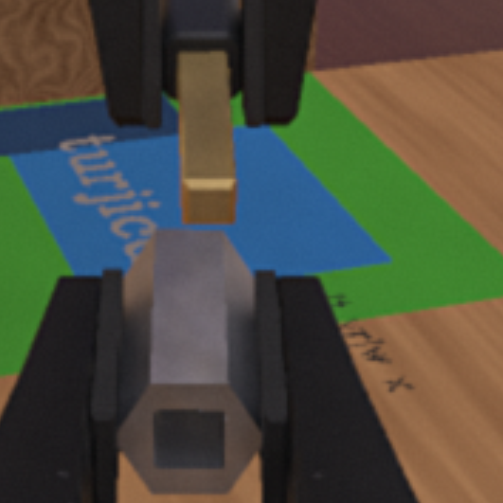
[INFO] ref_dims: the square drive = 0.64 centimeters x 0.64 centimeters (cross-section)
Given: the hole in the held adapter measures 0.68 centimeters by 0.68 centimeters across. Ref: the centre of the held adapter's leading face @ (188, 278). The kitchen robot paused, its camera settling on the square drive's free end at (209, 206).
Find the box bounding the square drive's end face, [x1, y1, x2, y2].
[186, 186, 232, 224]
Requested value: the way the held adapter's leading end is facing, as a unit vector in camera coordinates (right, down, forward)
[0.03, -0.32, 0.95]
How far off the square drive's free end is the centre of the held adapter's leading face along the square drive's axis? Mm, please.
10.9 mm
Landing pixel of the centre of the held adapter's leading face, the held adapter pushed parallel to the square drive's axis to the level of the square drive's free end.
(187, 217)
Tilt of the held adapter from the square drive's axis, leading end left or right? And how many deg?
right, 0.9 degrees
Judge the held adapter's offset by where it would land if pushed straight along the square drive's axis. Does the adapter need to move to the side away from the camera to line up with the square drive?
No
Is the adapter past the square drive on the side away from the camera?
Yes
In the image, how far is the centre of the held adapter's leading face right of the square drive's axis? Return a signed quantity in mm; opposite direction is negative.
-2.6
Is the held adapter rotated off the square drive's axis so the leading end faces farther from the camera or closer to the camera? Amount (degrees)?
farther, 5.5 degrees
